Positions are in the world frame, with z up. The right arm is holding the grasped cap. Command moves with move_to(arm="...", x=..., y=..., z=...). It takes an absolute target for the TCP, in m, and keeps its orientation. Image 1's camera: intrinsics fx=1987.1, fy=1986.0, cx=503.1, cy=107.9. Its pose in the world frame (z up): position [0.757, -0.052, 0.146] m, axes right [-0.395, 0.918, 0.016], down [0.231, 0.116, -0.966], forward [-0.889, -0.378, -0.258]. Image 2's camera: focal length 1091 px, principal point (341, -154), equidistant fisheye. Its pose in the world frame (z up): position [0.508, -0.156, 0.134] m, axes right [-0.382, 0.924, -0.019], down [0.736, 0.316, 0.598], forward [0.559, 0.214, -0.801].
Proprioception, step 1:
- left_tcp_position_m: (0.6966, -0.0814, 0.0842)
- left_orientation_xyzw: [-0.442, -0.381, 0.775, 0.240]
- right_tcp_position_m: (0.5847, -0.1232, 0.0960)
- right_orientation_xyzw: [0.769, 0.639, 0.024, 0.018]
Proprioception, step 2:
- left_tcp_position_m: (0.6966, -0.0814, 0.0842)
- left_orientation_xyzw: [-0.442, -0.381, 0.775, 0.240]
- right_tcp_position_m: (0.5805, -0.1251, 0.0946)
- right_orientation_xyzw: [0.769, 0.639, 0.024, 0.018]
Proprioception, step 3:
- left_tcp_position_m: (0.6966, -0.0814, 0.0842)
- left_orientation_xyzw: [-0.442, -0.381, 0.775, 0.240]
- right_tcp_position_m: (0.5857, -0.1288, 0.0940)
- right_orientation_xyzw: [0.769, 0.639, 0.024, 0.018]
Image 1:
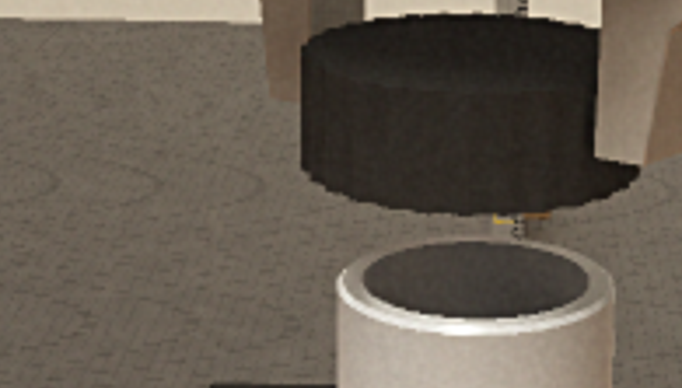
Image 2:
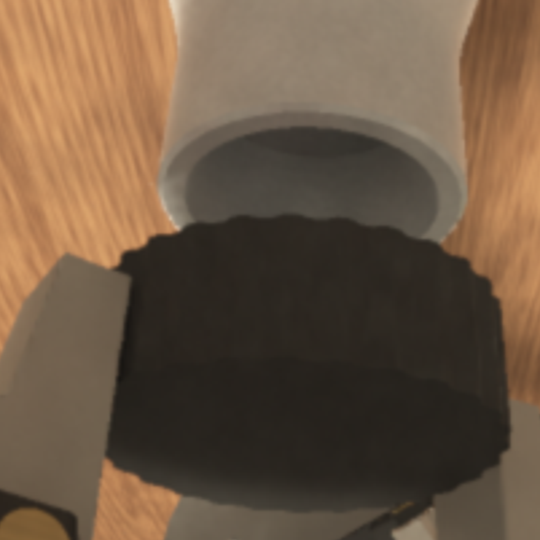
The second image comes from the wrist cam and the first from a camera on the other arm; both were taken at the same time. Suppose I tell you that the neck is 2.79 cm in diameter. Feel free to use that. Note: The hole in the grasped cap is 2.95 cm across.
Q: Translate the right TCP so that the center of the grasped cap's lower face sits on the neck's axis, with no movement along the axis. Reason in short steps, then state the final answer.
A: Now at (0.5857, -0.1288, 0.0940)
Move by (-0.0004, 0.0005, 0.0000)
x: 0.5857 - 0.0004 = 0.5853
y: -0.1288 + 0.0005 = -0.1283
z: 0.0940 + 0.0000 = 0.0940
Answer: move_to(arm="right", x=0.5853, y=-0.1283, z=0.0940)

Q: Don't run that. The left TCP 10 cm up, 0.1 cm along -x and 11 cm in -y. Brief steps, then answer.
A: Now at (0.6966, -0.0814, 0.0842)
Move by (-0.0010, -0.1100, 0.1000)
x: 0.6966 - 0.0010 = 0.6956
y: -0.0814 - 0.1100 = -0.1914
z: 0.0842 + 0.1000 = 0.1842
Answer: move_to(arm="left", x=0.6956, y=-0.1914, z=0.1842)

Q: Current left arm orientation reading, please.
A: [-0.442, -0.381, 0.775, 0.240]
